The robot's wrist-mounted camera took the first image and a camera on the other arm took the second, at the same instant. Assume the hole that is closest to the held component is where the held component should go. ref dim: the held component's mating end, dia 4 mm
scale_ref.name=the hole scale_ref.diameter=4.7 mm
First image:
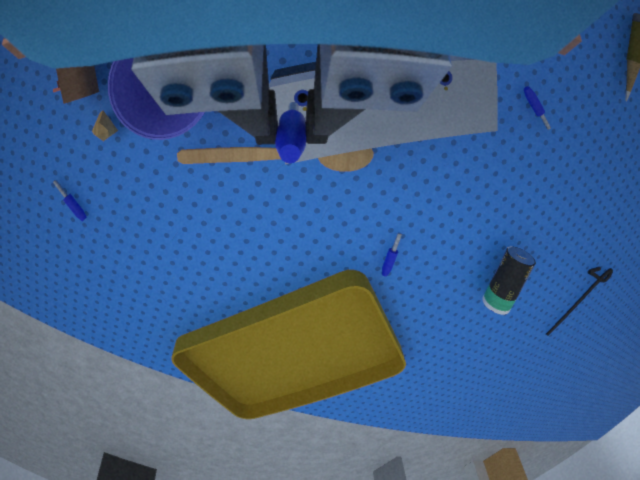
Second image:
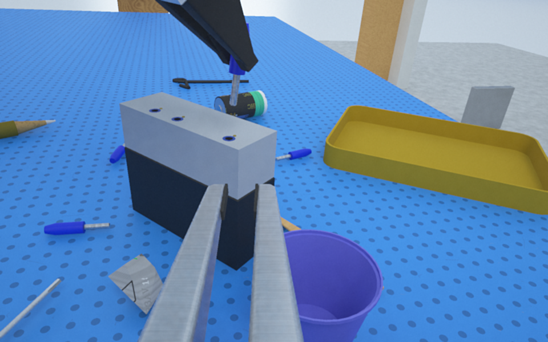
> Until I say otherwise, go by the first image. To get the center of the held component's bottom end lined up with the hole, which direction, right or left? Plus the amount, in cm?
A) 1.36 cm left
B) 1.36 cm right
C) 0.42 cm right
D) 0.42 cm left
C
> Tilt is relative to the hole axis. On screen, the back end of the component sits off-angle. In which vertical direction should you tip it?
Up
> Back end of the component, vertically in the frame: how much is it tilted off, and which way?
7°, down
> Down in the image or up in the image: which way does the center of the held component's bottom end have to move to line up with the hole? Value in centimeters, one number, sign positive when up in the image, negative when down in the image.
-0.05
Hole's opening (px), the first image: (302, 98)
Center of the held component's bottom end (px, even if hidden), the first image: (293, 106)
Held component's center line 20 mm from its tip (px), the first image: (292, 123)
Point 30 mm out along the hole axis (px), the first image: (304, 111)
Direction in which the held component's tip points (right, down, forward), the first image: [-0.04, -0.64, 0.77]
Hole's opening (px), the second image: (228, 138)
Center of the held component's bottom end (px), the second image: (233, 105)
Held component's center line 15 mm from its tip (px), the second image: (236, 78)
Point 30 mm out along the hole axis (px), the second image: (229, 89)
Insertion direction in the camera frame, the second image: [-0.06, 0.87, 0.48]
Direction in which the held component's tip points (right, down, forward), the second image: [-0.16, 0.89, 0.42]
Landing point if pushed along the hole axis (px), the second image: (232, 141)
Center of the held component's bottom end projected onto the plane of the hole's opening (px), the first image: (293, 97)
